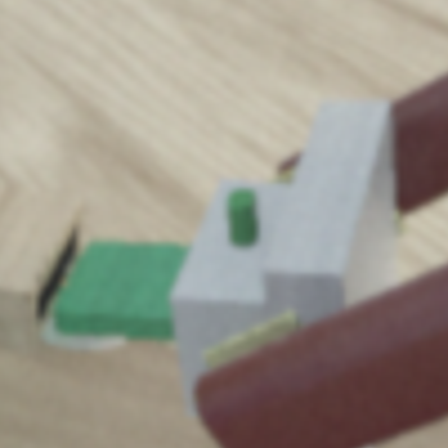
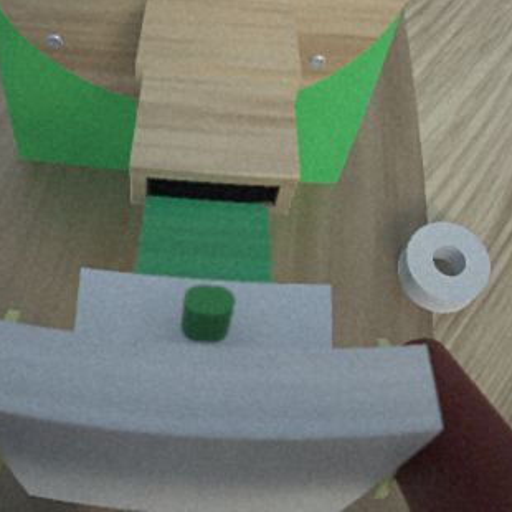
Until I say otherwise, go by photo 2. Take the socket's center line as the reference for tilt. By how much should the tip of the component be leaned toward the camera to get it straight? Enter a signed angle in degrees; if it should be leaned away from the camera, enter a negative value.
8°
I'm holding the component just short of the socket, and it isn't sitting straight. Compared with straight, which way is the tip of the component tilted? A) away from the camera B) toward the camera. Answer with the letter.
A
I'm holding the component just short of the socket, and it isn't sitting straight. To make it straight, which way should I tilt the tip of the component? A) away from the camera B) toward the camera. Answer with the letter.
B
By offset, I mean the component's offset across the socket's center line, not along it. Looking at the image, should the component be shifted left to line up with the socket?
No
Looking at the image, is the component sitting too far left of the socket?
Yes
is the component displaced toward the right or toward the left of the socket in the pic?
toward the left
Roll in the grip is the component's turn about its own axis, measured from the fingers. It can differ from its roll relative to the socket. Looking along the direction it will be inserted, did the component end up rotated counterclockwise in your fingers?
Yes
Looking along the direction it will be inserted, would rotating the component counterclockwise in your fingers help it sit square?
No
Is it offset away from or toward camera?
Away
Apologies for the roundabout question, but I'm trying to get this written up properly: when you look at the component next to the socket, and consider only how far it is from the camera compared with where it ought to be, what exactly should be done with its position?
Move it closer to the camera
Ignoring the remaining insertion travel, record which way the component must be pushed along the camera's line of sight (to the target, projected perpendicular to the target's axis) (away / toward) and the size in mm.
Toward, 1.6 mm
